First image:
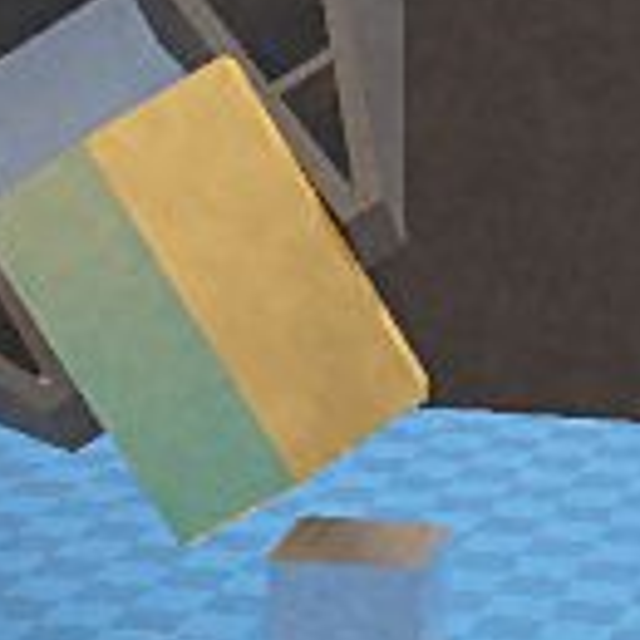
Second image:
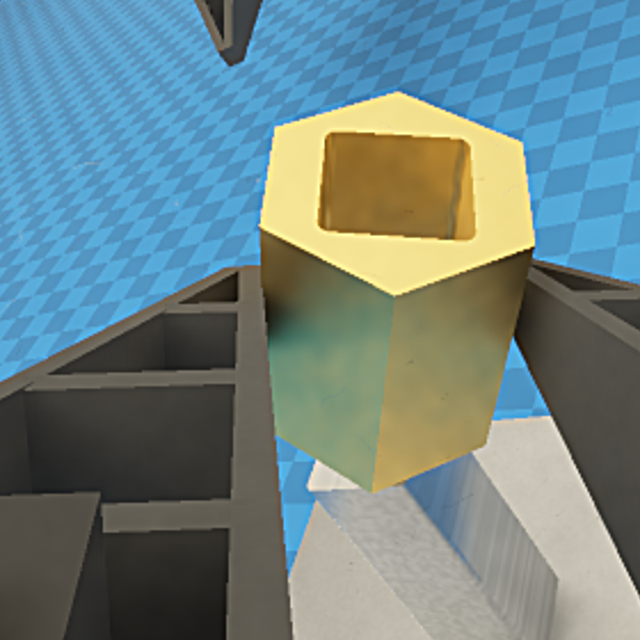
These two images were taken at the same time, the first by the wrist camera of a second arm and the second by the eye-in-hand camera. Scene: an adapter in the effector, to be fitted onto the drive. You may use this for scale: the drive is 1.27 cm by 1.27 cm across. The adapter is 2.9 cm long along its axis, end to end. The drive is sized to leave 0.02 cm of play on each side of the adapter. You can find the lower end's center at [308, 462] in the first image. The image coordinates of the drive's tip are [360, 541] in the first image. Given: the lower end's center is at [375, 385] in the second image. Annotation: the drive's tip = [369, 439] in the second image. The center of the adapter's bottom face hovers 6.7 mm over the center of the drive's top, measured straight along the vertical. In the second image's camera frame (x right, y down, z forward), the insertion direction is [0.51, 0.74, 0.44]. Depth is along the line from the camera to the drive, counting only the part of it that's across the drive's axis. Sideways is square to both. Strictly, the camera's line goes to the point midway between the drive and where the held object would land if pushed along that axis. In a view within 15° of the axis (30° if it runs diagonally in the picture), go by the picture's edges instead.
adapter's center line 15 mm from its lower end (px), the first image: [205, 298]
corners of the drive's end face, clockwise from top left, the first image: [303, 514], [452, 524], [421, 570], [264, 558]
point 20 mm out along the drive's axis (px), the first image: [360, 293]
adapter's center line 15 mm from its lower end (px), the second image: [385, 291]
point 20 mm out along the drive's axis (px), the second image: [276, 315]
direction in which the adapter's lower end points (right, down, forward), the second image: [0.00, 0.74, 0.68]
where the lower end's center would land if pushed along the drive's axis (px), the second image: [403, 425]
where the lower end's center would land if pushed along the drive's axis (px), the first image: [309, 543]

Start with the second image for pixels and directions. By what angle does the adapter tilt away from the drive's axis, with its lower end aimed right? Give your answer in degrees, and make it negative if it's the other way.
-23

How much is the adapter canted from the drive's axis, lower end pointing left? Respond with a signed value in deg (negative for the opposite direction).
+23

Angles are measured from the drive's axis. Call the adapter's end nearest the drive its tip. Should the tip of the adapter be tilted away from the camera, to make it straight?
No

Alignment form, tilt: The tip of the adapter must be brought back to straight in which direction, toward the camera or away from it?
The tip must be brought back 24° toward the camera.

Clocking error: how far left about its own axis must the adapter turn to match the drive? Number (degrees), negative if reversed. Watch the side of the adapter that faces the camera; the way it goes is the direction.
+14

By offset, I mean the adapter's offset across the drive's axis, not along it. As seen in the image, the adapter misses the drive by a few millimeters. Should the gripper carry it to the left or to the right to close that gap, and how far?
To the left, 3.9 mm

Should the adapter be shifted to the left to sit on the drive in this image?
Yes

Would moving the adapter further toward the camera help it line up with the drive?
No

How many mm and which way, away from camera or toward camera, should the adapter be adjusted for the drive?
1.6 mm away from the camera.

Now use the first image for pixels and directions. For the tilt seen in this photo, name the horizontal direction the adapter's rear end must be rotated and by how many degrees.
Right, 32°

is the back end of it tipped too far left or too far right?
left

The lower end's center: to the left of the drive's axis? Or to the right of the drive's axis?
left

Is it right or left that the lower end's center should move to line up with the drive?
right
